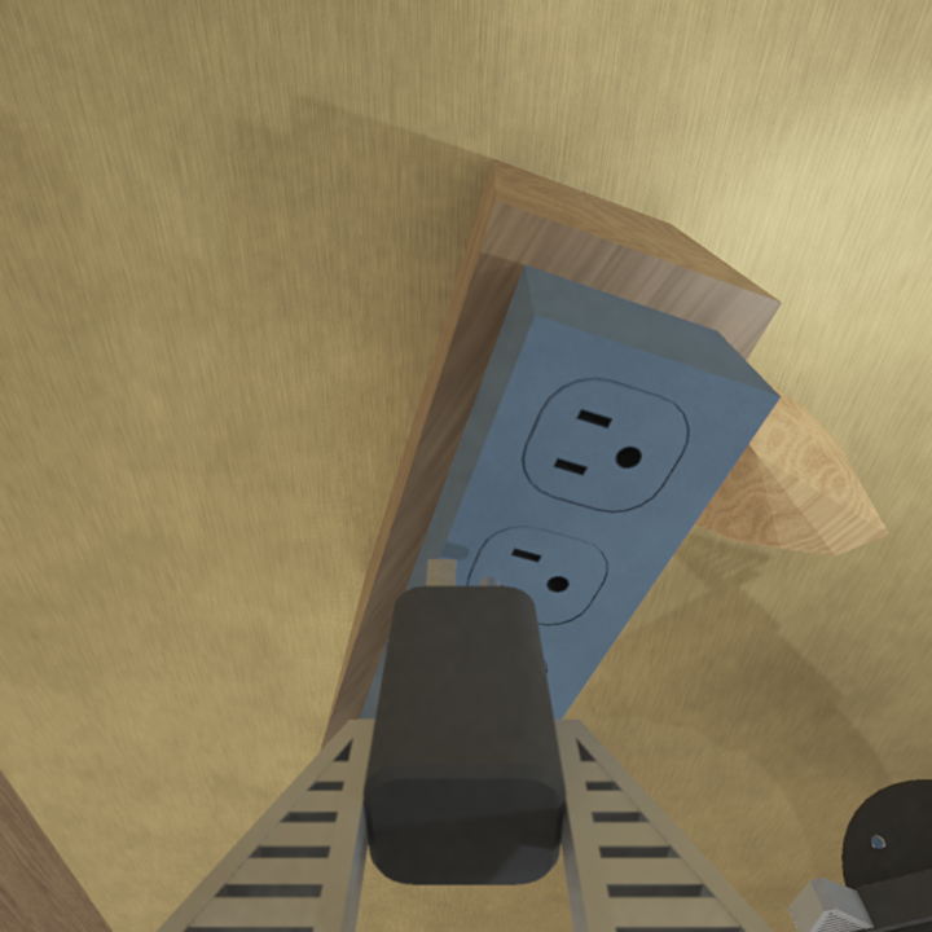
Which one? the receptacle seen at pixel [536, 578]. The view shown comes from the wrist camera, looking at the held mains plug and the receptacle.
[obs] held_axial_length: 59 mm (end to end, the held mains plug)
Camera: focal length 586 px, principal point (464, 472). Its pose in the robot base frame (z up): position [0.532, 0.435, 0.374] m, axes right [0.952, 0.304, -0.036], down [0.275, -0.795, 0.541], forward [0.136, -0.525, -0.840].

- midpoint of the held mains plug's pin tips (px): (464, 583)
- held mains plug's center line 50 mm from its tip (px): (464, 777)
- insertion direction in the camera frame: [0.04, -0.54, 0.84]
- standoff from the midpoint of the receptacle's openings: 9.7 mm
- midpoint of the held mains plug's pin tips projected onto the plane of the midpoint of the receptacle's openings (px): (466, 556)
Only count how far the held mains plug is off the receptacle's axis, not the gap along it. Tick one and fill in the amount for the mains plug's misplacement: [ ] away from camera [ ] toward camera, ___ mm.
Toward camera, 7.9 mm
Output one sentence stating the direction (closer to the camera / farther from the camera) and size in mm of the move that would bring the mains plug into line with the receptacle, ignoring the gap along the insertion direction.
Move it 7.9 mm farther from the camera.
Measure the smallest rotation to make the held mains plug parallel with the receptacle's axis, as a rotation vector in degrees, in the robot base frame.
[7, 0, 0]
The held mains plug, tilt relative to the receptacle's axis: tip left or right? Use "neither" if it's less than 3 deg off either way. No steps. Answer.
neither
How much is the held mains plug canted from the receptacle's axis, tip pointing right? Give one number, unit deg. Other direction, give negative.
-2
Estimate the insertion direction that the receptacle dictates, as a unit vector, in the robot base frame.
[0.00, 0.00, -1.00]
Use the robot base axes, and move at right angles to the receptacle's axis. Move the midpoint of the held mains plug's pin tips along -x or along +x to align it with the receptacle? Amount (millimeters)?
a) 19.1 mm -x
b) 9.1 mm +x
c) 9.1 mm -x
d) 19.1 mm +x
d
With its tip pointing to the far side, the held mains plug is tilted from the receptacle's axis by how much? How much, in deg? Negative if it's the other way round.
6
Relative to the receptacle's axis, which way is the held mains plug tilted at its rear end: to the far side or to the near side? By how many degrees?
near side, 6 deg
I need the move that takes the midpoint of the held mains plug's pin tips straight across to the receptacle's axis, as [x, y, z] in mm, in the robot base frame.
[19.1, -1.2, 0.0]
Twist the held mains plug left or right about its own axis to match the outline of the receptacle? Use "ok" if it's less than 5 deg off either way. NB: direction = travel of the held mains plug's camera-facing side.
right
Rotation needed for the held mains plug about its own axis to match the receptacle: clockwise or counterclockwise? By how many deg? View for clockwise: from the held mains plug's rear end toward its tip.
clockwise, 18 deg
